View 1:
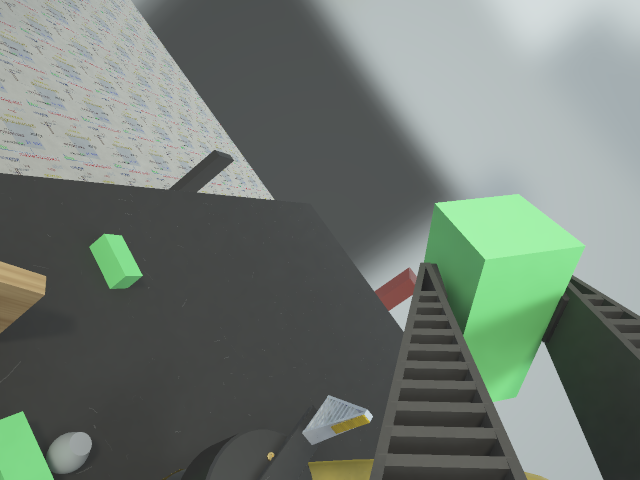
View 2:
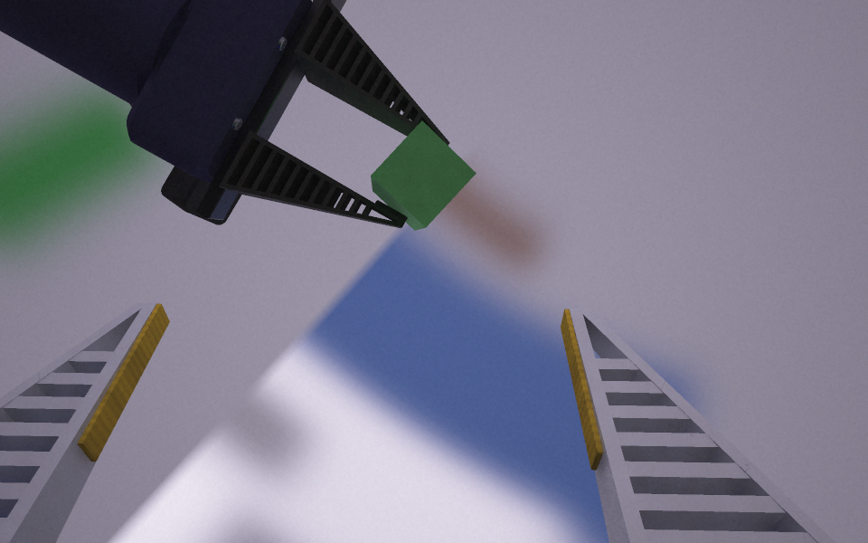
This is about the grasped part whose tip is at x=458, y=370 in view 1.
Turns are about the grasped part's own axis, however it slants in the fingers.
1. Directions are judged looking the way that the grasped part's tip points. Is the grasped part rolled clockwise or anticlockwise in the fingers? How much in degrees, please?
Anticlockwise, 14°
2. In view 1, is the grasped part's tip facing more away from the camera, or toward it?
Away
